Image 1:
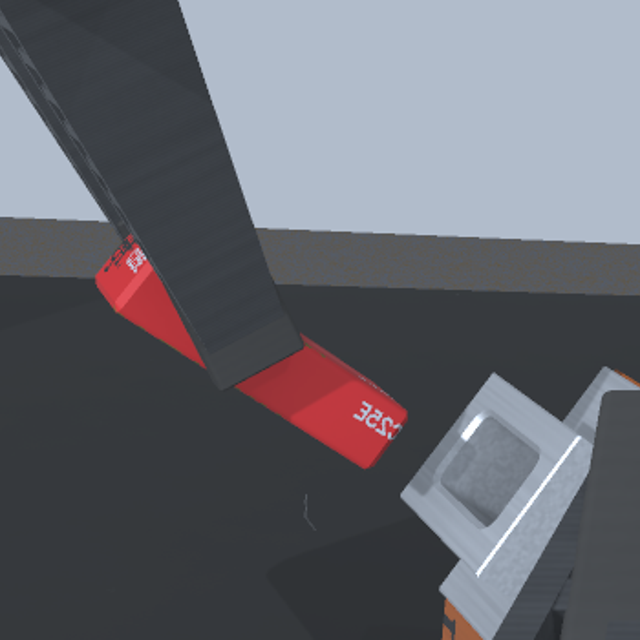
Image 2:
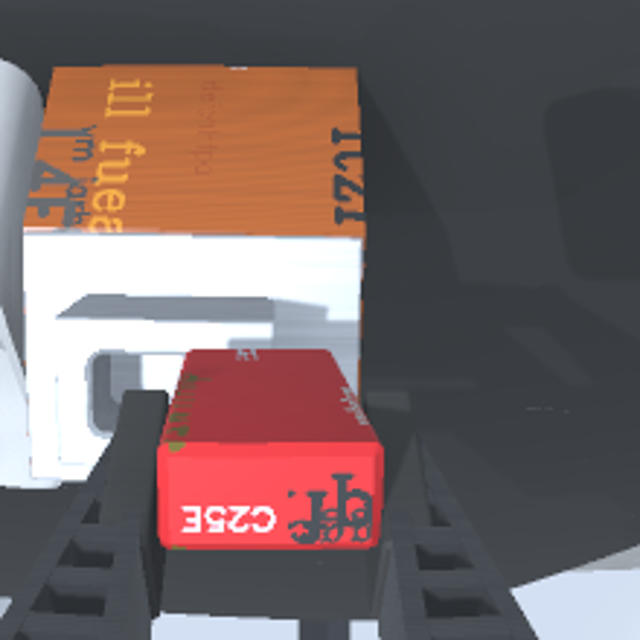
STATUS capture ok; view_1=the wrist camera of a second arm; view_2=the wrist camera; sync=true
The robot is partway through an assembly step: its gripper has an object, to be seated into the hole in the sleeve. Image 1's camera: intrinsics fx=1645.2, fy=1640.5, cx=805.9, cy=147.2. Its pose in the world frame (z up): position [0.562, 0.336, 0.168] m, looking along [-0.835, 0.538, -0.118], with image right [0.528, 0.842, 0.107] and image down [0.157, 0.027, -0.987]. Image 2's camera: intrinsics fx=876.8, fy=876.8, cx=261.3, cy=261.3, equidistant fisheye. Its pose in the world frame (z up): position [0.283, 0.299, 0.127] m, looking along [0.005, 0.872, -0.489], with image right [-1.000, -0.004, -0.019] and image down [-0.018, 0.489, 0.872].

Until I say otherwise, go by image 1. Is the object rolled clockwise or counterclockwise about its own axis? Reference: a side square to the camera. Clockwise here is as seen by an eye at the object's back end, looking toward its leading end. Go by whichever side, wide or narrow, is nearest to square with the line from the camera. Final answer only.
Clockwise

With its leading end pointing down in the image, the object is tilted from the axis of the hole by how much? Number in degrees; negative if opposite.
-1

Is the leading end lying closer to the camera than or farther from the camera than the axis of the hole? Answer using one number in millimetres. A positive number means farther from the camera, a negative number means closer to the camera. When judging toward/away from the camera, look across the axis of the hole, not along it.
+17

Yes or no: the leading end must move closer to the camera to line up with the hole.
Yes

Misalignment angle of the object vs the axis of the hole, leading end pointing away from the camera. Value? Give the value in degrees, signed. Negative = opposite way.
-2

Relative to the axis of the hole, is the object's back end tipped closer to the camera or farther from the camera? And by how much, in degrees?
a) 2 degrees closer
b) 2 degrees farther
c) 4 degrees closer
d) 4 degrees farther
b

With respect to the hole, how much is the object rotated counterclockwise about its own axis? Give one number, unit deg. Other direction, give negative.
+1

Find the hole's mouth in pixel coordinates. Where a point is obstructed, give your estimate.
[484, 466]

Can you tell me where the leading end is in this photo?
[373, 426]

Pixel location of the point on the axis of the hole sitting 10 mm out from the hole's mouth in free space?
[442, 437]

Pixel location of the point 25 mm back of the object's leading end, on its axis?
[259, 352]

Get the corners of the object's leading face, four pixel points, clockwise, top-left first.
[372, 389], [407, 419], [373, 466], [340, 433]

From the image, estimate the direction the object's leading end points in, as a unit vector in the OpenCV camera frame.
[0.65, 0.59, 0.48]

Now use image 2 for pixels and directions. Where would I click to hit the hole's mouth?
[163, 396]

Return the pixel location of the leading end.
[258, 384]

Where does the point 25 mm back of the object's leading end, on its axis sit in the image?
[263, 428]

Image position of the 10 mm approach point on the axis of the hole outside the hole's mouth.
[156, 412]

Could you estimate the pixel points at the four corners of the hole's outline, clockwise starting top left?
[89, 354], [237, 358], [236, 438], [91, 433]

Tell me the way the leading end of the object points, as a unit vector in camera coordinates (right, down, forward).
[-0.03, -0.09, 1.00]

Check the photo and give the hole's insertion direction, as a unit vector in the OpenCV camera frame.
[0.01, -0.11, 0.99]

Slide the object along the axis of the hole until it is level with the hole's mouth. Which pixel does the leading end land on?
[259, 365]

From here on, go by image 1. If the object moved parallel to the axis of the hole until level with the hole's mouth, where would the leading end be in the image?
[429, 464]
